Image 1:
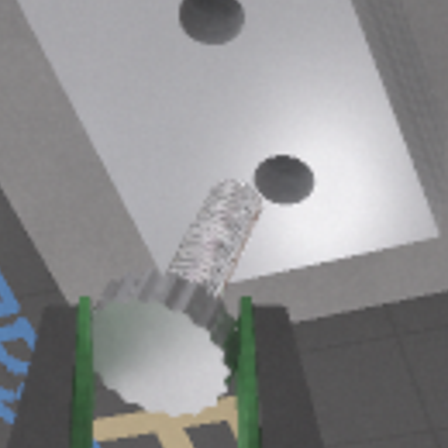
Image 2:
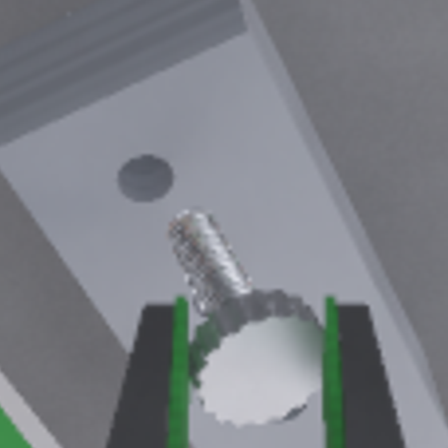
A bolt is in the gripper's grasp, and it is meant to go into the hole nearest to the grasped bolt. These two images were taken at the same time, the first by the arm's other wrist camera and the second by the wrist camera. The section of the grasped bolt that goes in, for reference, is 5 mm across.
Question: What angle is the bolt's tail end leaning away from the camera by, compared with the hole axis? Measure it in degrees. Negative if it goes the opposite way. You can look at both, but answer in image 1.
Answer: 2
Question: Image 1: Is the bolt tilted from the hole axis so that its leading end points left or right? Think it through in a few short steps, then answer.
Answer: Leading end at (236, 201)
20 mm back along its center line: (156, 356)
If it were straight, that would be at (204, 363)
The difference has a component of 48.6 px left
At about 13.05 px/mm, that's 48.6 / 13.05 = 3.7 mm
Its tail end leans asin(3.7 / 20) = 11° that way, so its leading end points right
So: Right
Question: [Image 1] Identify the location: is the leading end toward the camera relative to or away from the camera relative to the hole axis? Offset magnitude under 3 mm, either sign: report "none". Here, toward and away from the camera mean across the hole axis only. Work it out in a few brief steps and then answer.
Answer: Image 1: leading end at (236, 201), hole at (284, 180)
Image 2: leading end at (191, 229), hole at (145, 179)
Let g be the gap along the axis, d the offset away from image 1's camera, and s the offset to the right in image 1
s ≈ -3.7 mm
In image 1 it looks 2.4 mm out along the axis: 0.61 g + 0.79 d + 0.02 s = 2.4
In image 2 it looks 5.1 mm out along the axis: 0.6 g - 0.79 d - 0.15 s = 5.1
Solving: g = 5.8 mm, d = -1.3 mm
So: none
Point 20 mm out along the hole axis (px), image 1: (258, 333)
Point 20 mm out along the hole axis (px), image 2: (169, 320)
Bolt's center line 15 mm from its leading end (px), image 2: (244, 331)
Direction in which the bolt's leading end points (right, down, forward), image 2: [-0.33, -0.66, 0.67]
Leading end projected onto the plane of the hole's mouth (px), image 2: (183, 191)
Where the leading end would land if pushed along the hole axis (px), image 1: (244, 160)
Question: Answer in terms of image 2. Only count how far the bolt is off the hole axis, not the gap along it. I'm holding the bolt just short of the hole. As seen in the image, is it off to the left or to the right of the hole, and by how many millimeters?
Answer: To the right, 3.4 mm
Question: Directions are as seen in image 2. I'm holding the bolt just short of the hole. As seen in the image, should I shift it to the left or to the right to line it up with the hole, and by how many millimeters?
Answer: To the left, 3.4 mm
